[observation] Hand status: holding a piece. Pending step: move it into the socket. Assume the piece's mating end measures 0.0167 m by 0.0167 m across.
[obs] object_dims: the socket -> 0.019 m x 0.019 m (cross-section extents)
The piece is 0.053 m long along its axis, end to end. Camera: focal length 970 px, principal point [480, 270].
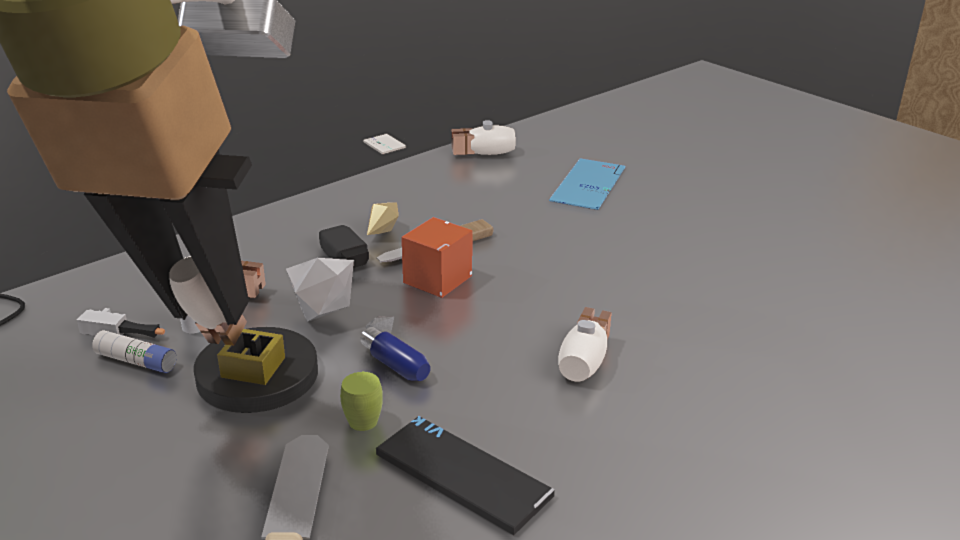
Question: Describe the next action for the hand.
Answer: Tilt the piece's upper end 18 degrees to the right and 12 degrees further from the camera, pivoting on its bottom. Turn it 4 degrees anticlockwise, as seen from its upper end. Move the piece 10.9 mm to the right and 1.5 mm further from the camera. Then guide it straight in.

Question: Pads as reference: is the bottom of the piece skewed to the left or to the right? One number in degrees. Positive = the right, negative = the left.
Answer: 6
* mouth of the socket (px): [250, 344]
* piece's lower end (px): [228, 333]
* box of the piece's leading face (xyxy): [210, 321, 246, 345]
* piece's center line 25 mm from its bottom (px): [209, 304]
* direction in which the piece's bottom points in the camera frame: [0.22, 0.66, 0.72]
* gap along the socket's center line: 10.6 mm
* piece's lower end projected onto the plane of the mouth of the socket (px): [230, 348]
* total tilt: 21 degrees
